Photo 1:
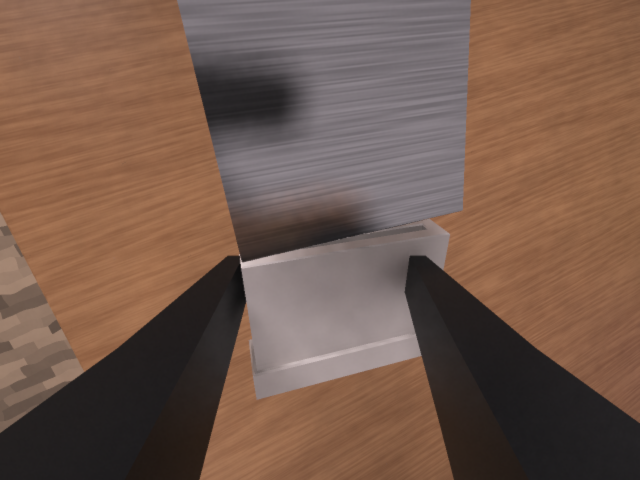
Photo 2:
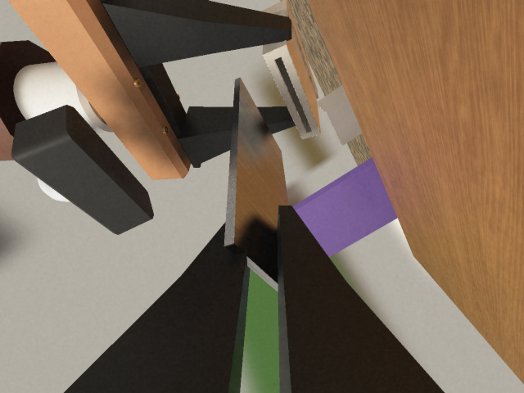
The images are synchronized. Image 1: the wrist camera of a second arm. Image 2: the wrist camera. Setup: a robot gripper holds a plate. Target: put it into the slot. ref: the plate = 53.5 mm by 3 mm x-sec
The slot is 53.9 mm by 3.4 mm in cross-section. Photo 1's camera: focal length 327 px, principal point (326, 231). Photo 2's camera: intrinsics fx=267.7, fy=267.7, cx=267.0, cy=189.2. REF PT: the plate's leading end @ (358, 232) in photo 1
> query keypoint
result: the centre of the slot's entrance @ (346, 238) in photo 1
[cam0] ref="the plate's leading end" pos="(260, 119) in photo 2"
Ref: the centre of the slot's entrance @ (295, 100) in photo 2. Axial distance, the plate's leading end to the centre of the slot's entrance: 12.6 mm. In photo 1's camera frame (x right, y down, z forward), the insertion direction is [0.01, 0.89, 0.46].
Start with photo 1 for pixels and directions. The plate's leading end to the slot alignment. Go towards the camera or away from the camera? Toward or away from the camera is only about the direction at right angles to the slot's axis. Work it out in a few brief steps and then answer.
Photo 1: tip at (358, 232), slot at (346, 238)
Photo 2: tip at (260, 119), slot at (295, 100)
Let g be the gap along the axis, d the offset away from photo 1's camera, and s the offset to the right in photo 1
s ≈ 3.0 mm
In photo 1 it looks 1.3 mm out along the axis: 0.88 g + 0.48 d - 0.01 s = 1.3
In photo 2 it looks -20.3 mm across the axis (right is positive): 1.0 d - 0.08 s = -20.3
Solving: g = 12.5 mm, d = -20.1 mm
Final answer: away
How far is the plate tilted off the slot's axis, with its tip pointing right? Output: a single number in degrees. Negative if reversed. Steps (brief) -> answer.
Tip at (358, 232)
30 mm back along its center line: (345, 92)
If it were straight, that would be at (364, 91)
The difference has a component of 18.9 px left
At about 5.24 px/mm, that's 18.9 / 5.24 = 3.6 mm
Its tail end leans asin(3.6 / 30) = 7° that way, so its tip points right
Final answer: 7
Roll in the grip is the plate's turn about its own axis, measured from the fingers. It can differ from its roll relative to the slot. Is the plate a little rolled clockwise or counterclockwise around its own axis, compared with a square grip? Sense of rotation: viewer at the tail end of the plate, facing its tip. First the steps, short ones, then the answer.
Across its tip, its midline runs from (241, 260) to (458, 209)
Square in the fingers, that would run from (250, 237) to (483, 227)
So it's rolled about 26° counterclockwise
Final answer: counterclockwise
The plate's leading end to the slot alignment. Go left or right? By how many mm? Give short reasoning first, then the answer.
Tip at (358, 232), slot at (346, 238)
Gap along the axis ≈ 12.6 mm
Pushed straight in, it lands at (356, 277)
Its miss has a component of 11.1 px right
Scale that way ≈ 3.64 px/mm
Offset = 11.1 / 3.64 = 3.0 mm
Final answer: left, 3.0 mm
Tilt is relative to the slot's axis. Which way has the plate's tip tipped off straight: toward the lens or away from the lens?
Toward the lens, by 5°.
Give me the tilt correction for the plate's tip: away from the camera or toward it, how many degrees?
Away from the camera, 5°
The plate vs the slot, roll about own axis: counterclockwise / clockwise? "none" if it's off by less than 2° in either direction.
none
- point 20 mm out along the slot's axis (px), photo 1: (348, 174)
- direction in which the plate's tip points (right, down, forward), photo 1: [0.12, 0.92, 0.38]
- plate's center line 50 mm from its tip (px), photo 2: (264, 182)
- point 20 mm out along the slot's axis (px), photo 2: (297, 123)
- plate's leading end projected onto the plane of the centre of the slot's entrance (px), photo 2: (261, 105)
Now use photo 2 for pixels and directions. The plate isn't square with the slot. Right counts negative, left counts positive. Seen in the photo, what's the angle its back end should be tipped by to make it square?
5°
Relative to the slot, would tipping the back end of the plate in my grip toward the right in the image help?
No
